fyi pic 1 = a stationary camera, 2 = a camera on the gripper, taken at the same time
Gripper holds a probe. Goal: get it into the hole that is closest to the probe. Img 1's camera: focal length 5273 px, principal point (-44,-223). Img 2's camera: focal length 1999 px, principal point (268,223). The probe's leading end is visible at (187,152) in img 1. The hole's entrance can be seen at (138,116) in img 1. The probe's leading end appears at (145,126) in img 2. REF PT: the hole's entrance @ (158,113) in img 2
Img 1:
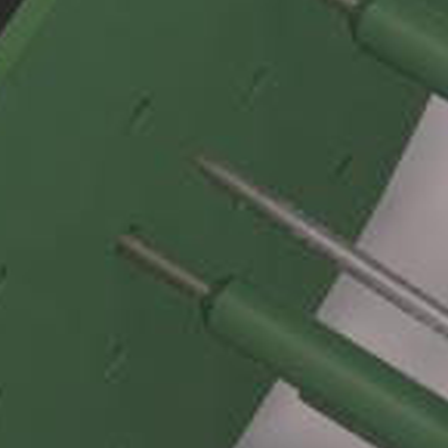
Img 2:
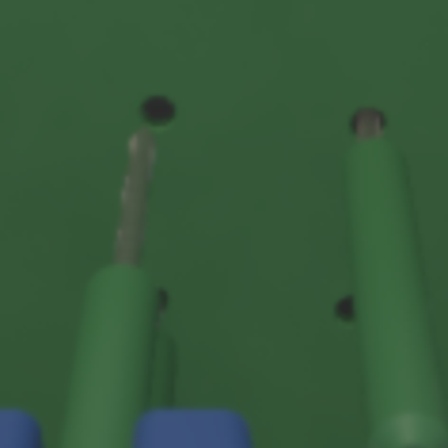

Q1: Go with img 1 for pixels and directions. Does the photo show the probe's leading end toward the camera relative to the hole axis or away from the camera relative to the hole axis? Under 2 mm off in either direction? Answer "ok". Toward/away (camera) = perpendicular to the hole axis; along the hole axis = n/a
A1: ok
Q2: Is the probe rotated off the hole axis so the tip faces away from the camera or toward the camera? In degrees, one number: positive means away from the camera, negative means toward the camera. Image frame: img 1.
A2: -2.5
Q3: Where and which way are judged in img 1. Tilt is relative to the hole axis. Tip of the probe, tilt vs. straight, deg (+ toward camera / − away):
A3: 2.5°
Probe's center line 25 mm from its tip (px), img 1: (405,295)
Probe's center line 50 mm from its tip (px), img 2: (110,386)
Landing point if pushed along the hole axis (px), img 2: (148,103)
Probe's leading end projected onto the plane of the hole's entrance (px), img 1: (132,118)
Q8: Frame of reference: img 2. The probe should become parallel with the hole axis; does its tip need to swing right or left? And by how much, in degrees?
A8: Left, 0.2°
